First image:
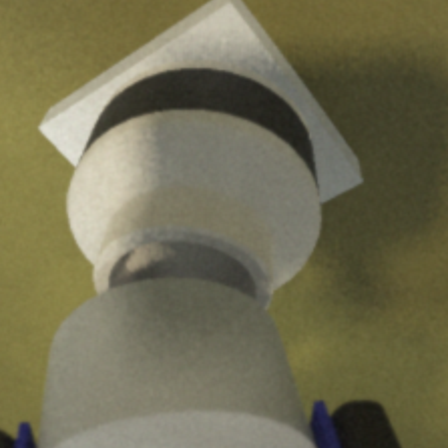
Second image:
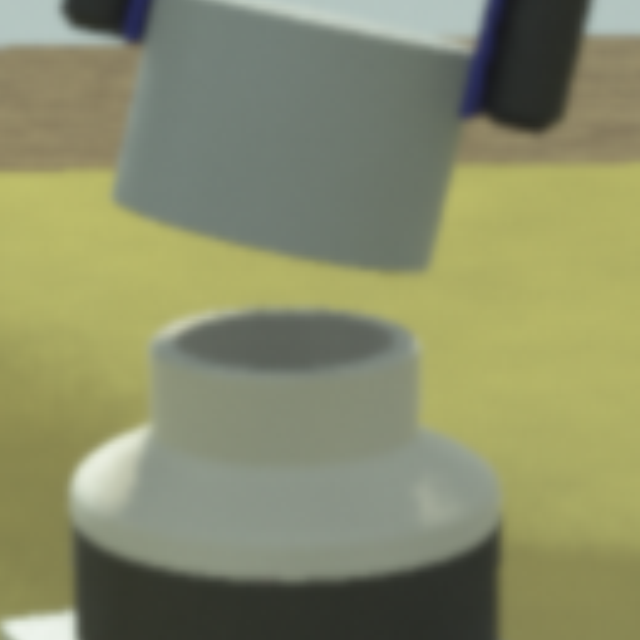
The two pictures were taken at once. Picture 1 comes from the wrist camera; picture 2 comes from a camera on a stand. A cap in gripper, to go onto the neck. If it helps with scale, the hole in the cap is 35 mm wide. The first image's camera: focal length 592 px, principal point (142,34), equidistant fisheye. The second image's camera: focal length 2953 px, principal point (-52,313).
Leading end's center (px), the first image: (166,363)
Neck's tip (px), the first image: (181,292)
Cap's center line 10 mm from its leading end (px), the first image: (170,406)
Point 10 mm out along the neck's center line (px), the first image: (174,334)
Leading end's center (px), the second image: (269,234)
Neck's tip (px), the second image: (283,339)
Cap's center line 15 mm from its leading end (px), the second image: (296,113)
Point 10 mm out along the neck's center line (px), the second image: (283,260)
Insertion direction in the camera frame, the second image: [0.03, 0.97, 0.25]
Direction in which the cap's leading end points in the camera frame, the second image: [-0.21, 0.97, 0.16]
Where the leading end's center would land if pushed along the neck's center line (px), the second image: (270,345)
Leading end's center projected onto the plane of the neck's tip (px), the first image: (176,303)

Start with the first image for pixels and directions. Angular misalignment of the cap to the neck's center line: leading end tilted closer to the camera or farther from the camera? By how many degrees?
10.6° farther

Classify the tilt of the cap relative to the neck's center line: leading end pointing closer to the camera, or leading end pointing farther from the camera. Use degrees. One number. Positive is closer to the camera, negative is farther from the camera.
-10.6

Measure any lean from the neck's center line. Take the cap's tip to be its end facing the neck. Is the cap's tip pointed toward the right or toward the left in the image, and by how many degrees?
Toward the left, 10.3°

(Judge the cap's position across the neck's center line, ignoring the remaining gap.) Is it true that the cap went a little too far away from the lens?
Yes

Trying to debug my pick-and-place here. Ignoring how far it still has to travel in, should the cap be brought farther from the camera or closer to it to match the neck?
Closer

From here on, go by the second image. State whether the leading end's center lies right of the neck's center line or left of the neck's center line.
Left

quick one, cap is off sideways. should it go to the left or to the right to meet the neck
to the right

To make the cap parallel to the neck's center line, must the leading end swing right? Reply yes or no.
Yes

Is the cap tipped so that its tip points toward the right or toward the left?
Its tip points toward the left.
